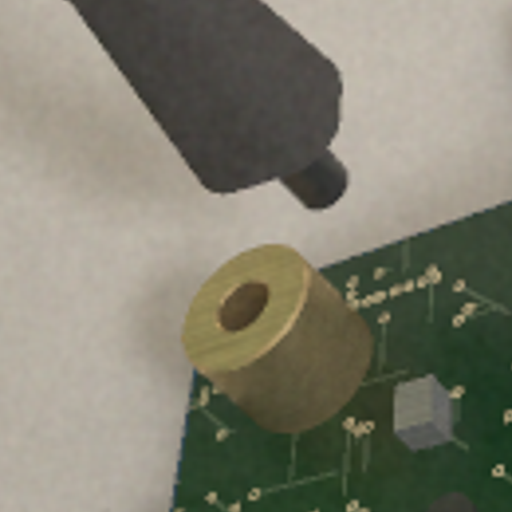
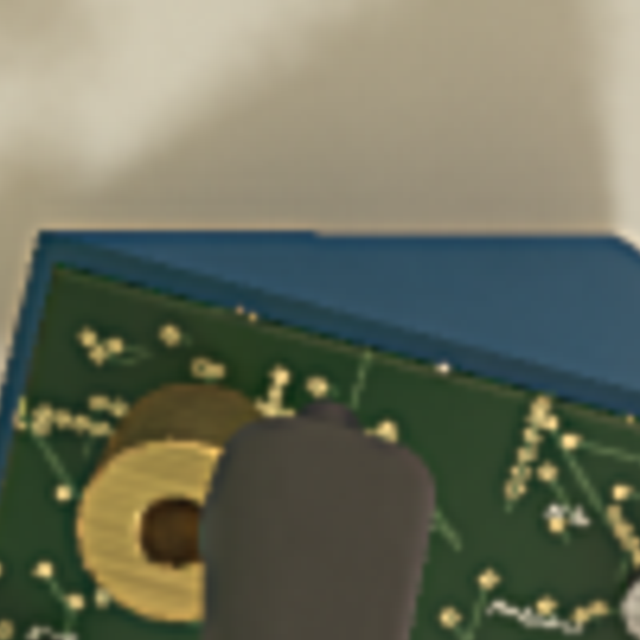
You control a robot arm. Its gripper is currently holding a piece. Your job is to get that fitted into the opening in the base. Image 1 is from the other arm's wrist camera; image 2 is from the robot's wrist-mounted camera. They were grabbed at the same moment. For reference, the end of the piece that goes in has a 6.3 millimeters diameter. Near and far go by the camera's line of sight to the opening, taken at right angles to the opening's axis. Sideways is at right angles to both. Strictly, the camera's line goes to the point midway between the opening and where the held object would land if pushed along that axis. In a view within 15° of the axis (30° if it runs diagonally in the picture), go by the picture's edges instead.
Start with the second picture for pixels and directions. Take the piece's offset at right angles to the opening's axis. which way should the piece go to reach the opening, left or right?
left
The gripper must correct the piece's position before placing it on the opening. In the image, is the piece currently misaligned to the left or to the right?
To the right
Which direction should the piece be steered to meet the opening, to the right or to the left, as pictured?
It should be steered to the left.
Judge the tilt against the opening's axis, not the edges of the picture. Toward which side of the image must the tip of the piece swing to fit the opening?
Right
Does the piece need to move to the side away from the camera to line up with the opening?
Yes
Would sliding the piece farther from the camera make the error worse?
No
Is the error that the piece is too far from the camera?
No
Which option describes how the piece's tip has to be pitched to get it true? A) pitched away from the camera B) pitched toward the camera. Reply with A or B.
A
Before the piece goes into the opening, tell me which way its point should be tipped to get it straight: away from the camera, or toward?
Away
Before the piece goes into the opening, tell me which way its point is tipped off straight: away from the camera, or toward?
Toward
